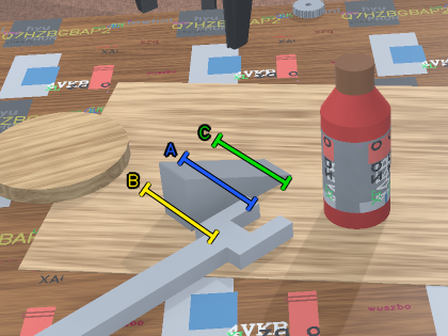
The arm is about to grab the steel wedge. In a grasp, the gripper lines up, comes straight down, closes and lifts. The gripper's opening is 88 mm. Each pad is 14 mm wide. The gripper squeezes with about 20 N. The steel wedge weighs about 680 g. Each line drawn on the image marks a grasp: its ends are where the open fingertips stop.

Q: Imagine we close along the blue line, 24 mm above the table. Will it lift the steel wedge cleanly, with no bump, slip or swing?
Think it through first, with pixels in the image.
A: Open fingertips: [183, 158] and [251, 203]
Way in: clear.
The fingers overlap it by 11 mm from their tips.
Width at the pads: 33 mm
Once gripped, the pads press on it head-on.
Weight: about 680 g
Center of mass: [213, 186], 1 mm horizontally from the middle of where it's gripped
The pads can hold that.
Answer: Yes
